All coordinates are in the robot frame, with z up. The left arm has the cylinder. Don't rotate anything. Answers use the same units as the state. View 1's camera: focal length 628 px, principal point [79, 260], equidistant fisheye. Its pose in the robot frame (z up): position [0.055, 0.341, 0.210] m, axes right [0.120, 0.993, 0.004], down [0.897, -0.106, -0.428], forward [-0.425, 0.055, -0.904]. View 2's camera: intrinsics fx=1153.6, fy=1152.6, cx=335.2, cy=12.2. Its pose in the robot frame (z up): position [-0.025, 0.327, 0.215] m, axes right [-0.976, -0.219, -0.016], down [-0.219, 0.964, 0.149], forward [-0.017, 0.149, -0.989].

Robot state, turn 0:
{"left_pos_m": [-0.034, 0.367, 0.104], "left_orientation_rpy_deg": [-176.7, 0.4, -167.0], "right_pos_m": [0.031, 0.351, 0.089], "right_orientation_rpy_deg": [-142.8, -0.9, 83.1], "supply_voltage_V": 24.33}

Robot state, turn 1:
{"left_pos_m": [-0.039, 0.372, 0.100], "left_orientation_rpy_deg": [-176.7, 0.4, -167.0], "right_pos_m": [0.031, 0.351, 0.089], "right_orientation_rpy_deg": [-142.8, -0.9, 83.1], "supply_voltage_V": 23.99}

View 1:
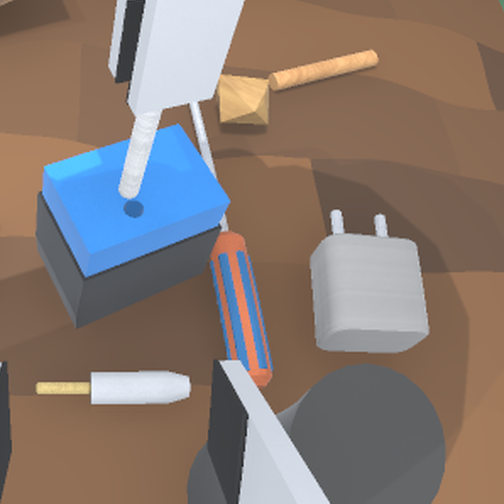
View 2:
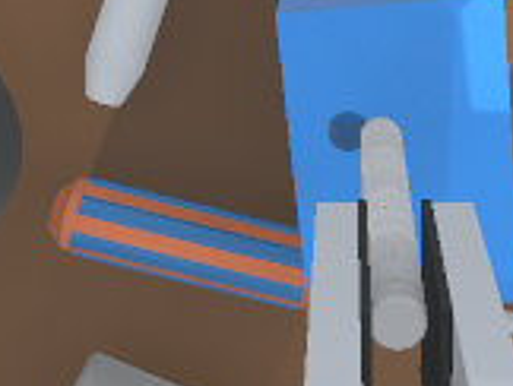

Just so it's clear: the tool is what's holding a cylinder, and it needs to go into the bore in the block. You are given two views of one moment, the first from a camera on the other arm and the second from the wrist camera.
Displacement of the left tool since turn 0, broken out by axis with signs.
[-0.005, 0.005, -0.004]
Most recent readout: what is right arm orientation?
[-142.8, -0.9, 83.1]
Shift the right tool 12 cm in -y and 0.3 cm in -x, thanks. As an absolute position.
[0.028, 0.231, 0.089]
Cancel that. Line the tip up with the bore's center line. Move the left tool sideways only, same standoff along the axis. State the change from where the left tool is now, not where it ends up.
[0.004, 0.001, 0.000]
